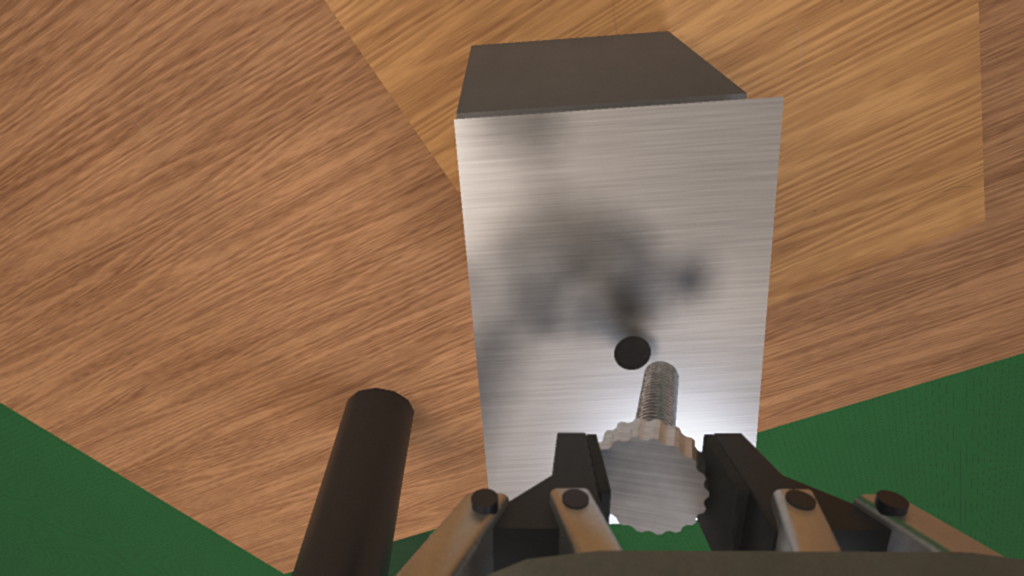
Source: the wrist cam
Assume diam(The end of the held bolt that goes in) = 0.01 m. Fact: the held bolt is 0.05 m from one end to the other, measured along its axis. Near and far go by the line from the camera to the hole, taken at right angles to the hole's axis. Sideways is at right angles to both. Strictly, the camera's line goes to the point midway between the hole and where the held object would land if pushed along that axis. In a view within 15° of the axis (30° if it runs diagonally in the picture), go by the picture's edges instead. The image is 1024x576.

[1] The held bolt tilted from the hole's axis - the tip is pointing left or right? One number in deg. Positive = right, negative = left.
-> 17
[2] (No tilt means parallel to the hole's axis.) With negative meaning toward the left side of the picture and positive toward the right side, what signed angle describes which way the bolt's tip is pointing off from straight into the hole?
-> +17°
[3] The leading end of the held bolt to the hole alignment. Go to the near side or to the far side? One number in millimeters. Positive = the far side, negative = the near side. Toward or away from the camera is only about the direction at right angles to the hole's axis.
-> -5.7
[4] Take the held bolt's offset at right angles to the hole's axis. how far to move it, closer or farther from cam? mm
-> closer, 5.7 mm
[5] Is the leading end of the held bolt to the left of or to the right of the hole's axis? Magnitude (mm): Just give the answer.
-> Right, 4.3 mm
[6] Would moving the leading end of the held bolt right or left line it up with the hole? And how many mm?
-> Left, 4.3 mm
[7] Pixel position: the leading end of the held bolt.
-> x=661, y=375
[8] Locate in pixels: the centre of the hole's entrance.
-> x=632, y=353
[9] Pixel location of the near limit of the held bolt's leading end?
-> x=654, y=361
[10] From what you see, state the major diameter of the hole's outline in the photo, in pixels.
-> 38 px
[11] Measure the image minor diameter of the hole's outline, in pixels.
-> 34 px
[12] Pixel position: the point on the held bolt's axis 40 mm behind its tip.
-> x=650, y=458
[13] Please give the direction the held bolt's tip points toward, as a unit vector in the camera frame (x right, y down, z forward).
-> [0.32, -0.32, 0.89]
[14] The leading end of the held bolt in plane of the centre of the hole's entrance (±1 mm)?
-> No
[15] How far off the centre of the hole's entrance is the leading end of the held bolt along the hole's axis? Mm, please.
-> 9.5 mm
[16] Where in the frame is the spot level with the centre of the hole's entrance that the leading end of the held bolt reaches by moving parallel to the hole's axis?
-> x=653, y=361
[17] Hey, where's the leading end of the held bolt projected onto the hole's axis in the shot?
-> x=639, y=366
